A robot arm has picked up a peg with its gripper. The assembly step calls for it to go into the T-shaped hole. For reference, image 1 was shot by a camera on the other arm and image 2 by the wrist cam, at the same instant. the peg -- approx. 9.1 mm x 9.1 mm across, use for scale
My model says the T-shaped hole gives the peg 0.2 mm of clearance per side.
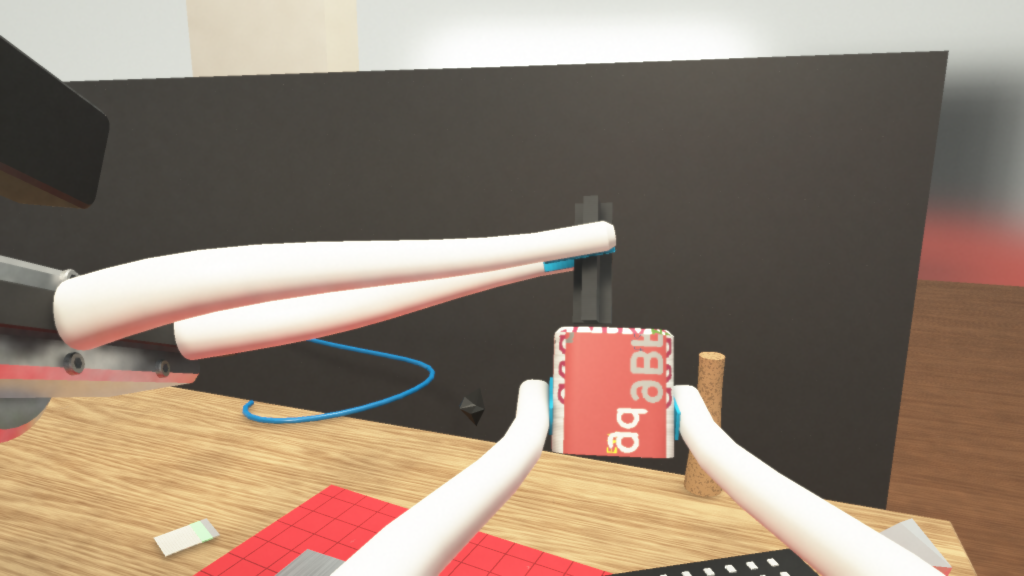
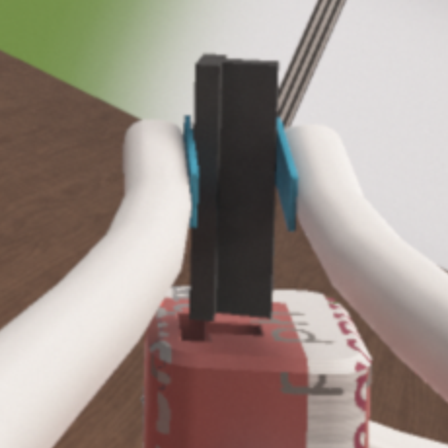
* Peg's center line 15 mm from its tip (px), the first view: (591, 259)
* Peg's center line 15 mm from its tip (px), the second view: (235, 183)
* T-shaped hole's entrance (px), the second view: (220, 327)
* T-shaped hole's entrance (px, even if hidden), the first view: (595, 333)
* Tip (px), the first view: (590, 322)
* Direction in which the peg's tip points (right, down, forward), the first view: [-0.04, 0.99, -0.16]
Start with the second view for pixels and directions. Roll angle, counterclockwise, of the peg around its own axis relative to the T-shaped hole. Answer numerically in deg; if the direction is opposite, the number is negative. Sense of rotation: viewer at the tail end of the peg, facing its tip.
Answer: -10
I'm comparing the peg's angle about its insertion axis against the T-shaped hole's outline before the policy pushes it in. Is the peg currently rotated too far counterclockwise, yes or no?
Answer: No.
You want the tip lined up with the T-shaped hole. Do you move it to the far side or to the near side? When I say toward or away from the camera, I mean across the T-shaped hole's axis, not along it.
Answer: Far side
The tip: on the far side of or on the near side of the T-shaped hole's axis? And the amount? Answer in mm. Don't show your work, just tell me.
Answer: 1 mm to the near side
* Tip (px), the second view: (232, 310)
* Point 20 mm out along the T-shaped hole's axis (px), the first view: (597, 250)
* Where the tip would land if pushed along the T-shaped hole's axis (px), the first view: (590, 333)
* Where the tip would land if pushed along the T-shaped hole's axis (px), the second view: (231, 331)
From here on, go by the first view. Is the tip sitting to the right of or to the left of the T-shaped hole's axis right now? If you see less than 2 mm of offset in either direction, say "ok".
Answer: ok
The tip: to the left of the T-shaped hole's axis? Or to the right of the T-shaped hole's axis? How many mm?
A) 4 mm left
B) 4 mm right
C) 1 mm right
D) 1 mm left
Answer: D
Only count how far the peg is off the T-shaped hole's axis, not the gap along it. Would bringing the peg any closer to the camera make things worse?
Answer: Yes
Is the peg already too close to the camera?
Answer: Yes
